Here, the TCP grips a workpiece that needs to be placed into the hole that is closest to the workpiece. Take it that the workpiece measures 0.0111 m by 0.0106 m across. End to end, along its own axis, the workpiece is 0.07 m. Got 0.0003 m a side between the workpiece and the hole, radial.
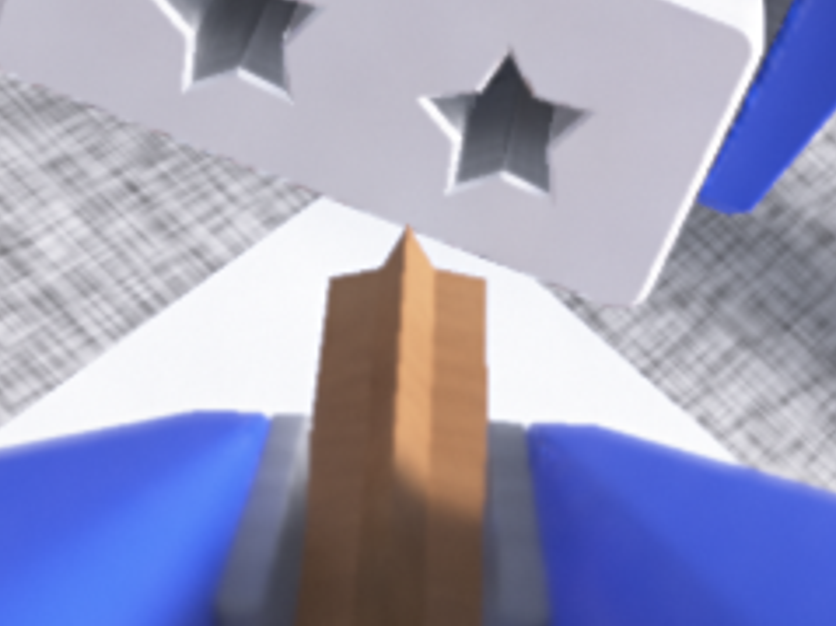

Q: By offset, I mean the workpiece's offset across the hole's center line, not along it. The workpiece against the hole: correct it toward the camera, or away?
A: toward the camera

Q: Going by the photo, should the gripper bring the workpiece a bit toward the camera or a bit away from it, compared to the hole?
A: A bit toward the camera, 4 mm.

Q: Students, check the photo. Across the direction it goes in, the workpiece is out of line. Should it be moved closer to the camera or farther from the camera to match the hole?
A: Closer

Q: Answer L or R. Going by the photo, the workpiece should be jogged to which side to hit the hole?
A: R

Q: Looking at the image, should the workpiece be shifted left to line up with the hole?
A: No

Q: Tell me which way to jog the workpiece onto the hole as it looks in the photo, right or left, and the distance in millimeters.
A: Right, 4 millimeters

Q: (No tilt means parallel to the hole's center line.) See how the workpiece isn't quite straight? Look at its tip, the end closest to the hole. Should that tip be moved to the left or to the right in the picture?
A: Right

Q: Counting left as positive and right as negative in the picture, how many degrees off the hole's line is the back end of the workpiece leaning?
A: -4.6°

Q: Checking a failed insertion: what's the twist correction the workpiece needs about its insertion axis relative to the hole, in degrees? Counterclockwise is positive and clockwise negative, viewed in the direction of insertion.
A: -2.3°

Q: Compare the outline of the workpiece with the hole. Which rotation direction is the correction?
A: Clockwise

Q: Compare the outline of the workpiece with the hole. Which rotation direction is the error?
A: Counterclockwise

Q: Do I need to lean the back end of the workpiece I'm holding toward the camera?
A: No.
